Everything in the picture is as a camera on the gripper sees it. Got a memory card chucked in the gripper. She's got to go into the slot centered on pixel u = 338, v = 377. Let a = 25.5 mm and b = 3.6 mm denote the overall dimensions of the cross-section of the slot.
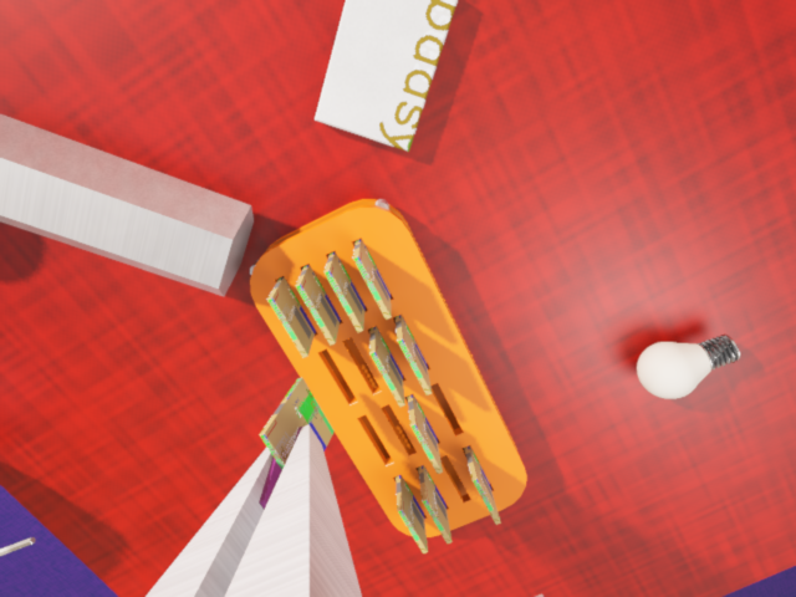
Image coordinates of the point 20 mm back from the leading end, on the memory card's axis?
[296, 440]
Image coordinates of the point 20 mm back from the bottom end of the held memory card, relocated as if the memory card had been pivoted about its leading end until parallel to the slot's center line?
[309, 437]
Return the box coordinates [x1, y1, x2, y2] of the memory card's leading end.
[297, 376, 334, 431]
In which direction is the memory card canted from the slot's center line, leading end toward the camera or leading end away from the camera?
Toward
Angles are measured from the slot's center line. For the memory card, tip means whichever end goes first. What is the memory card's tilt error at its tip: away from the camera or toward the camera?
The tip is off by 6° toward the camera.
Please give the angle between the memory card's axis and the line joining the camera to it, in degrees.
40°
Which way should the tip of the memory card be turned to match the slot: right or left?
Left
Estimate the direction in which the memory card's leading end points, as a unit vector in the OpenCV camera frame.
[0.20, -0.39, 0.90]
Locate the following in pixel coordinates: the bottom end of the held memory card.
[316, 404]
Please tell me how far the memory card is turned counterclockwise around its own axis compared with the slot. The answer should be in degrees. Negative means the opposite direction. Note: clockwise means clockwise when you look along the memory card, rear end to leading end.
0
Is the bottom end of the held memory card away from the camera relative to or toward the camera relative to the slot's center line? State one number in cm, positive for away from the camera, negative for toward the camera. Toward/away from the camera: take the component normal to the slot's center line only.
0.33
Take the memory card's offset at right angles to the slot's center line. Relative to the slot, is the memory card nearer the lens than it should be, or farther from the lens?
Farther
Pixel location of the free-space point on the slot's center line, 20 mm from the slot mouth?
[334, 405]
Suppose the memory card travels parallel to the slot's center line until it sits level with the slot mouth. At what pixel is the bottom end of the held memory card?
[321, 382]
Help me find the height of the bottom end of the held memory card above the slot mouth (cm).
1.64 cm
